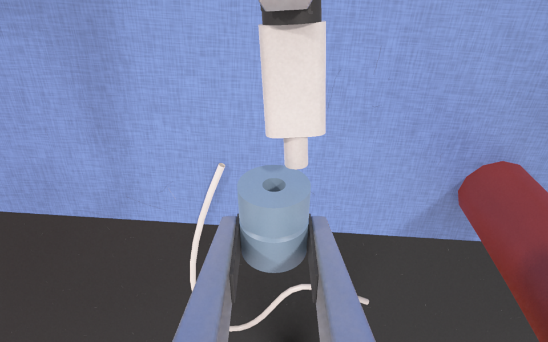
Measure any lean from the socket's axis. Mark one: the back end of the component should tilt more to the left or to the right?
right

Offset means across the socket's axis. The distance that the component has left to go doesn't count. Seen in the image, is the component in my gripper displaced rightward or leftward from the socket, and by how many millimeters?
Rightward, 5.5 mm

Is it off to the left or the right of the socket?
right

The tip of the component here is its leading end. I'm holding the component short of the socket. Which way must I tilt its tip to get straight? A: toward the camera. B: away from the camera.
B

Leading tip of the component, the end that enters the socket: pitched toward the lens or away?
Toward the lens
